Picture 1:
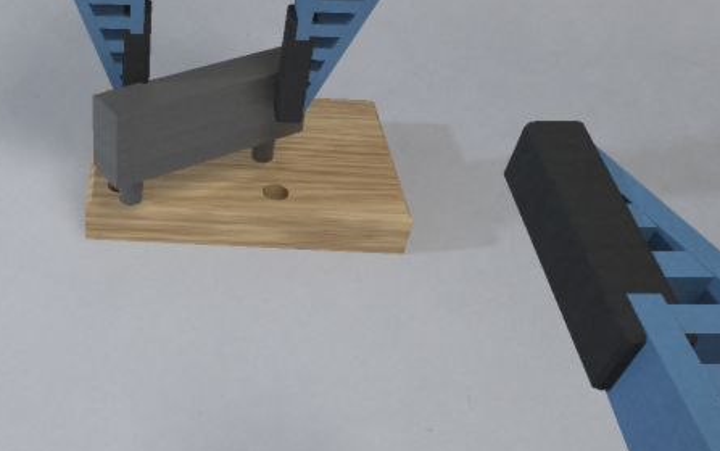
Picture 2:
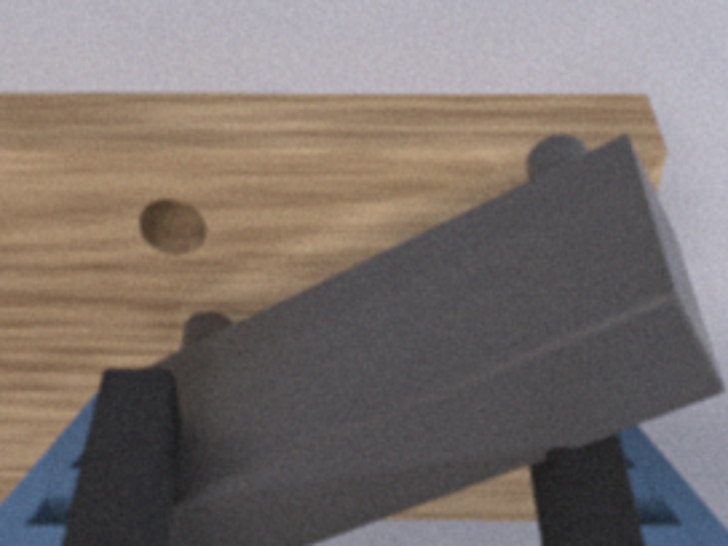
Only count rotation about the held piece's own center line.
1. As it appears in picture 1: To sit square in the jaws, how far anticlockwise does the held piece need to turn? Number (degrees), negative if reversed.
-32
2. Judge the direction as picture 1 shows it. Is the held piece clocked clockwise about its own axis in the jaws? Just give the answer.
no
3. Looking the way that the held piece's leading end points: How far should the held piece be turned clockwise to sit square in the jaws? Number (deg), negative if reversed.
32
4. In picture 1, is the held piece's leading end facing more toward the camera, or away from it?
away
